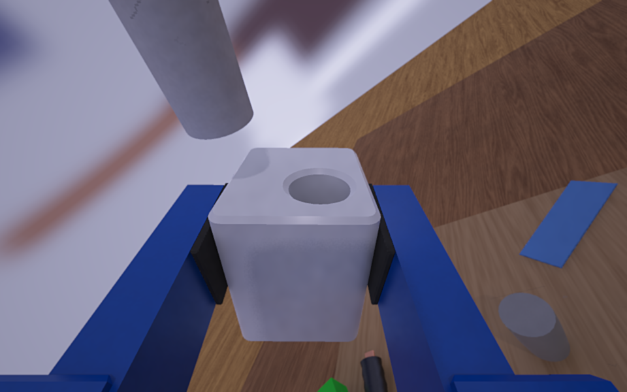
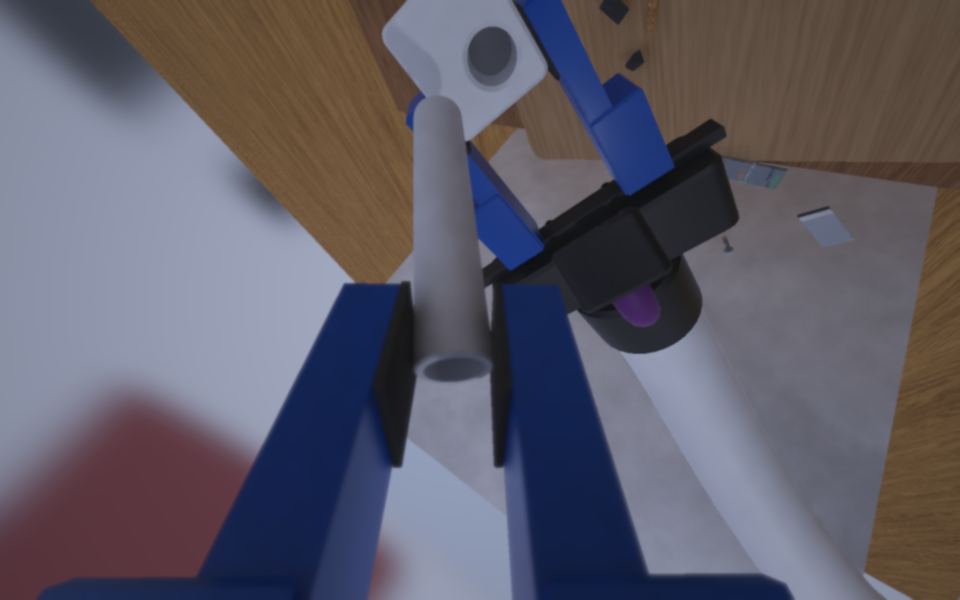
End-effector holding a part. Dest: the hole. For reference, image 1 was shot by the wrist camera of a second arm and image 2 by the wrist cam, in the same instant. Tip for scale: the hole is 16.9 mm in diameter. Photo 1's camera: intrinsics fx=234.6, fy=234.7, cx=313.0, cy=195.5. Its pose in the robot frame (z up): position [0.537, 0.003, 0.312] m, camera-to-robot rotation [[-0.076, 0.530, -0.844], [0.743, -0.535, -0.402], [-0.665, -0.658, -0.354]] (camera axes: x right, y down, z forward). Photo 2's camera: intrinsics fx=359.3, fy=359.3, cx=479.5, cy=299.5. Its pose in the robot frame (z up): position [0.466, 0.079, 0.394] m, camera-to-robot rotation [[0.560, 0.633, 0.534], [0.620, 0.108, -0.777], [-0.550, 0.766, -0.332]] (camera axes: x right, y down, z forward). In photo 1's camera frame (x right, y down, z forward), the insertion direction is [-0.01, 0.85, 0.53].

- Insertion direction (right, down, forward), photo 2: [-0.01, -0.64, 0.77]
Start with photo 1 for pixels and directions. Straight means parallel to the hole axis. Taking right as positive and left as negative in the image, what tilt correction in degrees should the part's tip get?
-9°
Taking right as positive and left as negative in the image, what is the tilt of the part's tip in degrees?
9°
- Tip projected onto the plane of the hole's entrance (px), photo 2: (441,107)
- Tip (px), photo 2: (438,119)
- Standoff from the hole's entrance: 17.0 mm
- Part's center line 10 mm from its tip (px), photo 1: (199,73)
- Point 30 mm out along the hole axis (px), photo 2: (495,72)
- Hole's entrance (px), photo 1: (319,183)
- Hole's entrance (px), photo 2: (492,58)
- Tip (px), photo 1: (220,119)
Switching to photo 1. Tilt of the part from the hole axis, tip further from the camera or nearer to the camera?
Further
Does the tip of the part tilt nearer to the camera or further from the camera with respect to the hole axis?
Further
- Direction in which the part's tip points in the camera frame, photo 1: [0.10, 0.66, 0.75]
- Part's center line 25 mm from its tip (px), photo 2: (441,168)
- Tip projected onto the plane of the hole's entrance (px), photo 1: (233,184)
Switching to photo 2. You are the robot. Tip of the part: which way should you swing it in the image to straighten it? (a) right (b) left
a
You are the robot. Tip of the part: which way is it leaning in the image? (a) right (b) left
b
